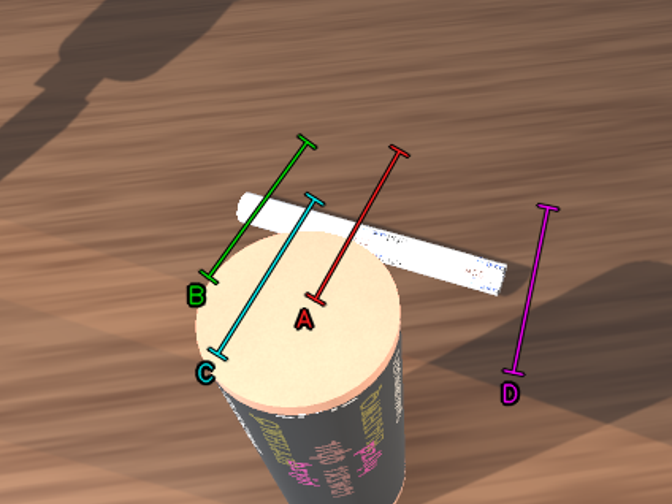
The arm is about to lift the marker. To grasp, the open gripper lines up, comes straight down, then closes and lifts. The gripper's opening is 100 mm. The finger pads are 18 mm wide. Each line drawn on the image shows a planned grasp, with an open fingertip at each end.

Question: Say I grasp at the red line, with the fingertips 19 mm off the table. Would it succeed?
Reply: No.
